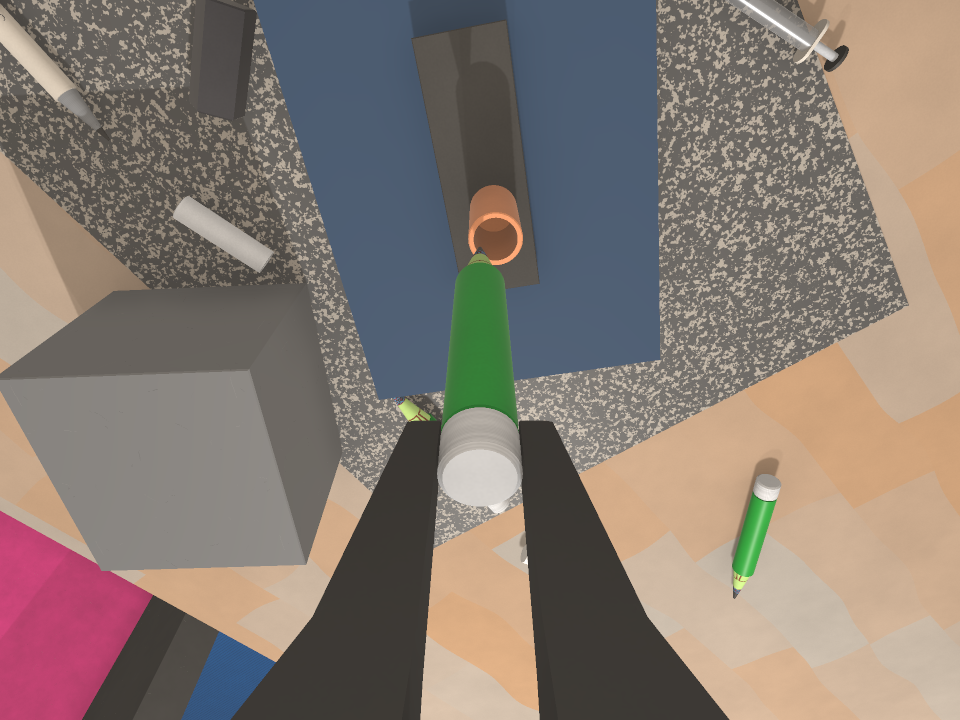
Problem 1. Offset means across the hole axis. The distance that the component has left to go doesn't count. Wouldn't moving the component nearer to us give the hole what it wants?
Yes

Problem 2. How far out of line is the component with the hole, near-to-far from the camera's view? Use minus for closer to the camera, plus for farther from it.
+3.0 mm

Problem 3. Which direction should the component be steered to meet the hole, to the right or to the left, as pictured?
It should be steered to the right.
